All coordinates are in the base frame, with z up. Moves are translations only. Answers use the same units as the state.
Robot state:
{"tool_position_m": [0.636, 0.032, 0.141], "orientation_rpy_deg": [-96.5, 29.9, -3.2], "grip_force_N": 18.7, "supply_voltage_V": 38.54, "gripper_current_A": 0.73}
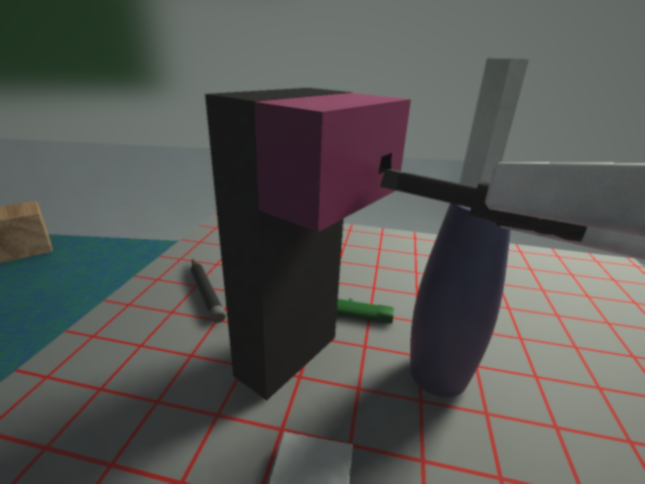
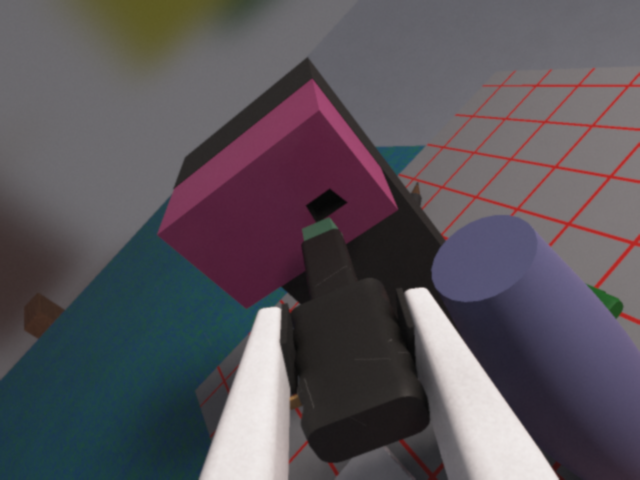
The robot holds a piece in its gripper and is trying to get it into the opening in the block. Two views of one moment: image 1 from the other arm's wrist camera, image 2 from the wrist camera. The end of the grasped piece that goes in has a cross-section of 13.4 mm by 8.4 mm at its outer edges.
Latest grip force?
18.7 N

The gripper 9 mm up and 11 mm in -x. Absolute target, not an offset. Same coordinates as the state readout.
[0.625, 0.032, 0.150]
